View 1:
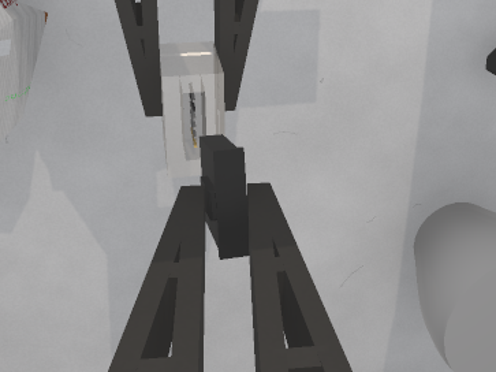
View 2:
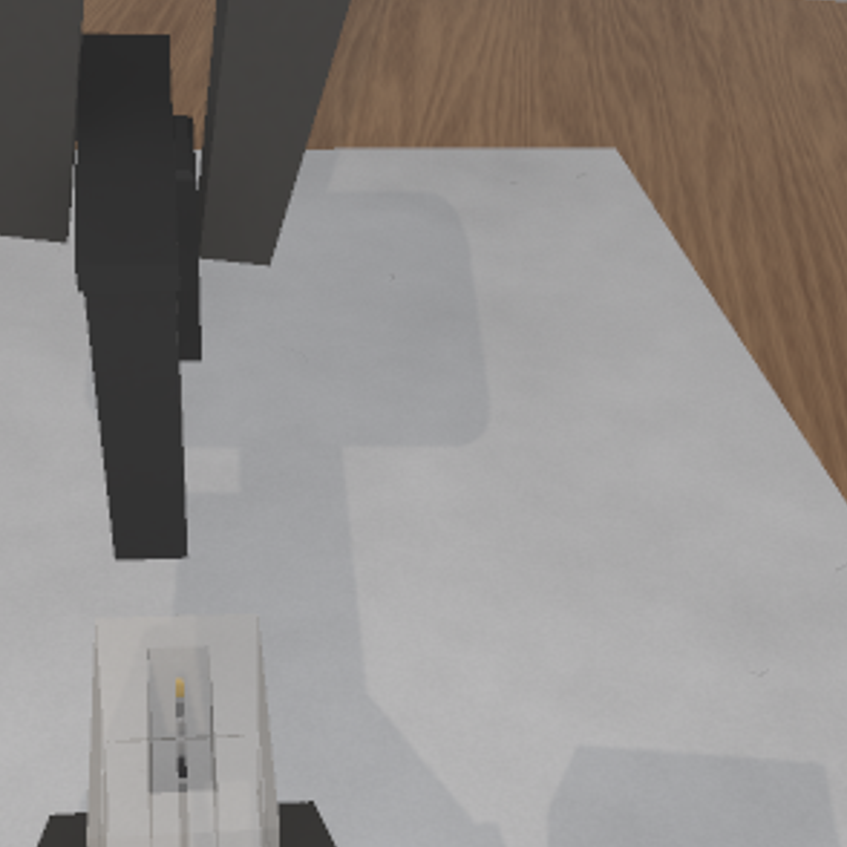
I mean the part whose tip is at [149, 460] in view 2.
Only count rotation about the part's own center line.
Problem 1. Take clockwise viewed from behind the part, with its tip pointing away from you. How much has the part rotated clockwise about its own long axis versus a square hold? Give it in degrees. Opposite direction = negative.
-3
